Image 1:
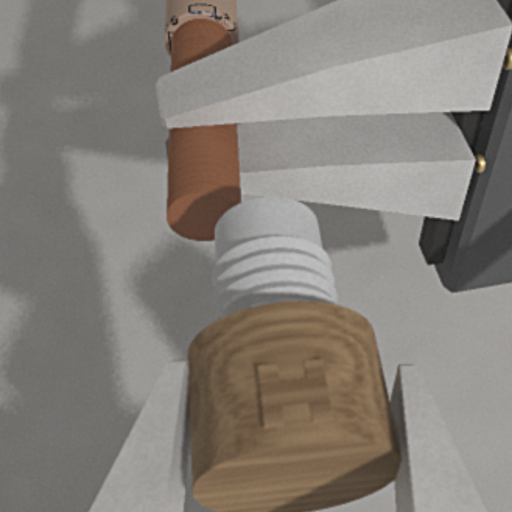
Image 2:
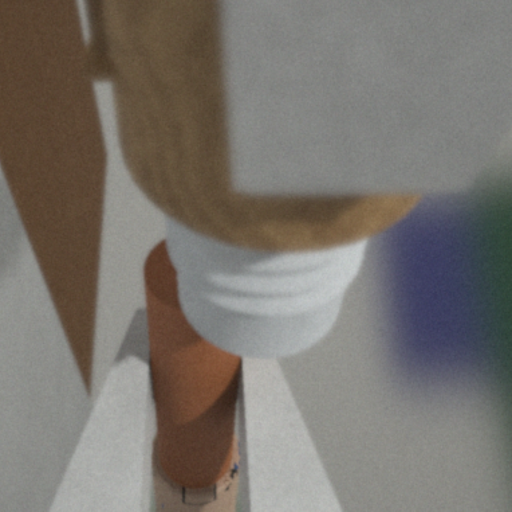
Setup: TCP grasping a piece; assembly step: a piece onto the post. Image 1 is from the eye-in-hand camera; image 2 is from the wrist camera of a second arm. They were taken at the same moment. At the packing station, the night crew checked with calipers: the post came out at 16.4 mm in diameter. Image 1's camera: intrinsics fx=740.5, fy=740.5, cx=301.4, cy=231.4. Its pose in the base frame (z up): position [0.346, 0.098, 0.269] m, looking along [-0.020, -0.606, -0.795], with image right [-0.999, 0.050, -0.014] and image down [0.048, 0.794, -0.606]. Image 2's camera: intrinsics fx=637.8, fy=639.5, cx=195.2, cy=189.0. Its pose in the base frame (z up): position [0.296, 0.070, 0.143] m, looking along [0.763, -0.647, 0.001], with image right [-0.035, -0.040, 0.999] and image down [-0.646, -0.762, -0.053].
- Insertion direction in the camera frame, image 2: [0.00, 0.73, 0.68]
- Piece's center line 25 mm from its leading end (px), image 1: (280, 337)
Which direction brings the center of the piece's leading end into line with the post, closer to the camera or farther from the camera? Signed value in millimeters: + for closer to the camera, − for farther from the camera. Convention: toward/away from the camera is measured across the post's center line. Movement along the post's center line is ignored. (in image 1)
-8.5
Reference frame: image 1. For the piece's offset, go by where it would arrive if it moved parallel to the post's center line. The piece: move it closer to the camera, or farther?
Farther
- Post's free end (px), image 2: (195, 268)
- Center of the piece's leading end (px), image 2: (259, 288)
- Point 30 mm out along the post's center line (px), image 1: (206, 335)
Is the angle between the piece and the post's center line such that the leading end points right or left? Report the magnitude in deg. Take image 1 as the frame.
2° left
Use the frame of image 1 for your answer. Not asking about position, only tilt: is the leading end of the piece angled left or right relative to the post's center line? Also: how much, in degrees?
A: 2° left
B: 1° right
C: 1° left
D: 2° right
A
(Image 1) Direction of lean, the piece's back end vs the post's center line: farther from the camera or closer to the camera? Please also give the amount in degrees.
1° farther
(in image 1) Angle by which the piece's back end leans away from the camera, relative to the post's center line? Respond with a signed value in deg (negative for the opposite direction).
+1
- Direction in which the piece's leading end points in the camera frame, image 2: [0.02, 0.71, 0.71]
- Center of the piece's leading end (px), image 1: (266, 230)
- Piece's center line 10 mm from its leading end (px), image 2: (263, 237)
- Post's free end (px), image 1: (204, 217)
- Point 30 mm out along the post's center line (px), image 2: (195, 111)
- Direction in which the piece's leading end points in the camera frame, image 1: [-0.13, -0.77, 0.62]
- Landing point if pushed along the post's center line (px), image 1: (262, 188)
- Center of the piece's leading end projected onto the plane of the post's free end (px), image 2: (253, 339)
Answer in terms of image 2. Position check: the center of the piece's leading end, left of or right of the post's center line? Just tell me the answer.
Right
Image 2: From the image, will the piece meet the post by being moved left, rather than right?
Yes
